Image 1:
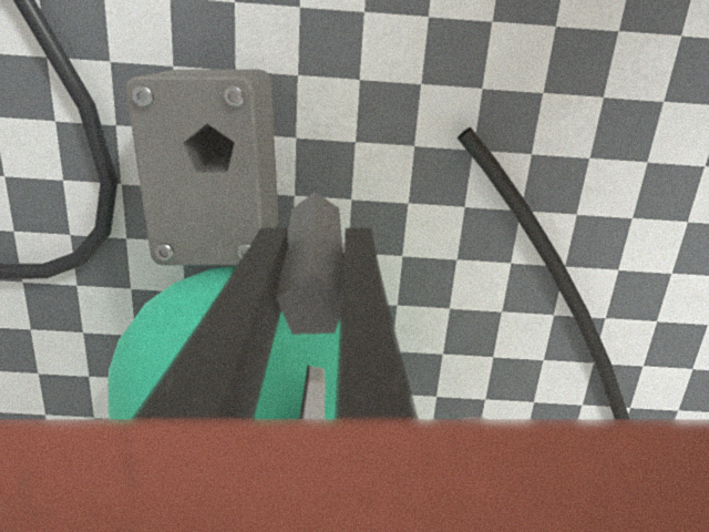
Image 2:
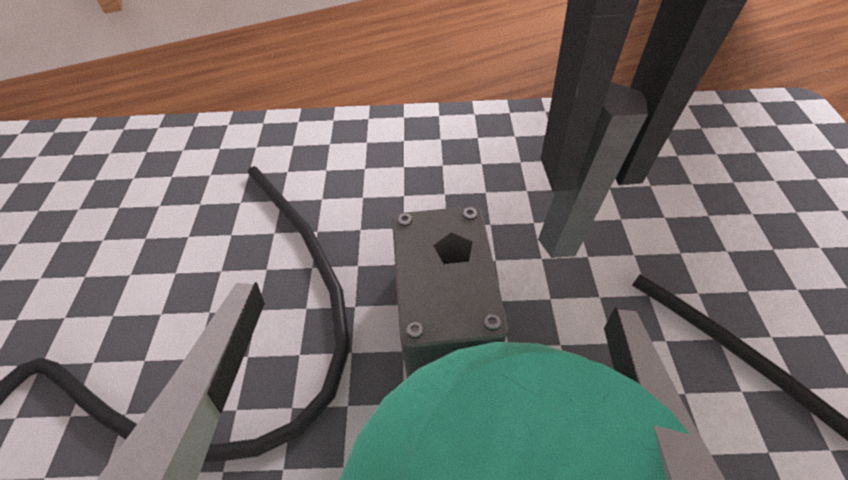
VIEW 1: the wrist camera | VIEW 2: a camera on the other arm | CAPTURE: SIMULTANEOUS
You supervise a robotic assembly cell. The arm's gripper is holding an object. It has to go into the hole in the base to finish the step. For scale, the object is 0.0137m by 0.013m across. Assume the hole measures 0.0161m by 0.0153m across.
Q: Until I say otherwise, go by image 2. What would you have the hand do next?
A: Swing the object's tail end 3 degrees to the left, pivoting on its leading end. Shift the object 37.0 mm to the left and 3.1 mm away from the viewer. Then guide it straight in.

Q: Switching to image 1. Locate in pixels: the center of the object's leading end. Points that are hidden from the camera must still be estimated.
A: (315, 215)

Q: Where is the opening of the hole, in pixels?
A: (209, 150)

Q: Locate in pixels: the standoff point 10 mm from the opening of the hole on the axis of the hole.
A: (201, 157)

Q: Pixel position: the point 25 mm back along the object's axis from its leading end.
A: (314, 246)

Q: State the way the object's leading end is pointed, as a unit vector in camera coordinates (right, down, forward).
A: [-0.05, -0.39, 0.92]

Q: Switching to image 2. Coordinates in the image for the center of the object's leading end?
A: (558, 243)

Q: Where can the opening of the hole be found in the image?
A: (453, 248)

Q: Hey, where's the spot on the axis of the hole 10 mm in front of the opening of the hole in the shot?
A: (454, 233)

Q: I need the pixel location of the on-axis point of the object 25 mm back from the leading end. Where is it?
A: (580, 194)

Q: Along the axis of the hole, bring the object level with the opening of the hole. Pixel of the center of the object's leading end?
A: (548, 272)

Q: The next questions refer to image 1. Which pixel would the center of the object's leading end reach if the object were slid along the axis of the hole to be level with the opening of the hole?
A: (319, 198)

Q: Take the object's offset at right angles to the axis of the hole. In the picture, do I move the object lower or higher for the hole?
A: Move it higher in the picture.
